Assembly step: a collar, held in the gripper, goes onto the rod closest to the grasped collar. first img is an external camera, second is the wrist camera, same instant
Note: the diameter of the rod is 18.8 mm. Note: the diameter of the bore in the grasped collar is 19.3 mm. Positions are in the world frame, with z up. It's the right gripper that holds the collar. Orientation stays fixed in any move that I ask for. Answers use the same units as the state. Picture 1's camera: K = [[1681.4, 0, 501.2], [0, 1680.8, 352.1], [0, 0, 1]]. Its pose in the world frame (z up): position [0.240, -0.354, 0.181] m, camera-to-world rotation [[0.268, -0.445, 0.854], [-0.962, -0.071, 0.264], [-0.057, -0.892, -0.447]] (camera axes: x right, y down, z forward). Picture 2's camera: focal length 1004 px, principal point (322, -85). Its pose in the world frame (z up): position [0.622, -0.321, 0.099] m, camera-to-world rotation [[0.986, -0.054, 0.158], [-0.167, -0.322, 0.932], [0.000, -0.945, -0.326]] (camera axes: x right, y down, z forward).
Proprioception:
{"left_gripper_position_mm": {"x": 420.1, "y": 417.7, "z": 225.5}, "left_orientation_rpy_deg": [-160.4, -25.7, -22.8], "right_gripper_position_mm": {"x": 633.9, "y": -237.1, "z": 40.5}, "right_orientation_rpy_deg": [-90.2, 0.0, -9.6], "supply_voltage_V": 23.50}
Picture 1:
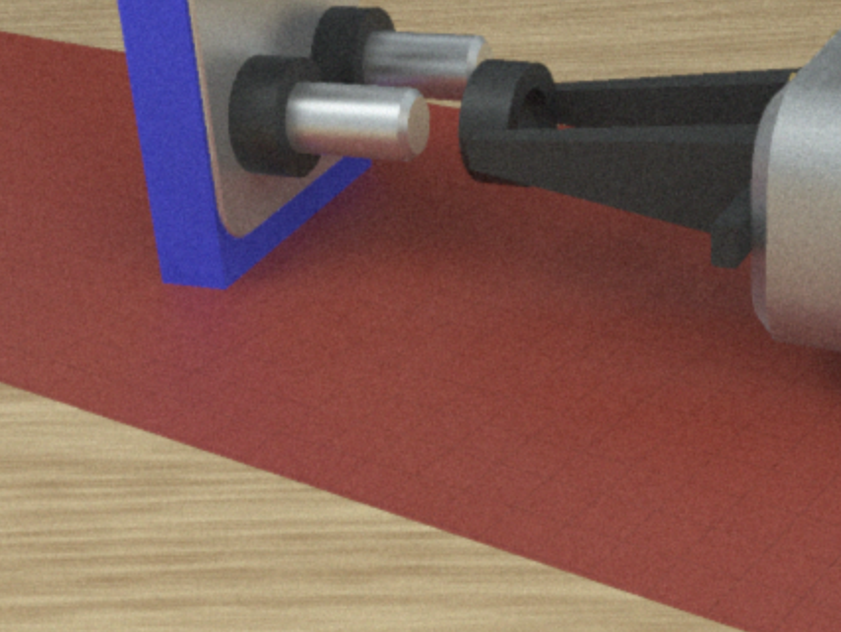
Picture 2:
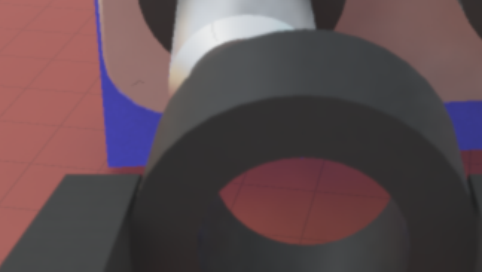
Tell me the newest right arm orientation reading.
[-90.2, 0.0, -9.6]

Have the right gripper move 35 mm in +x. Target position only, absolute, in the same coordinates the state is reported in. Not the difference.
{"x": 668.9, "y": -237.1, "z": 40.5}
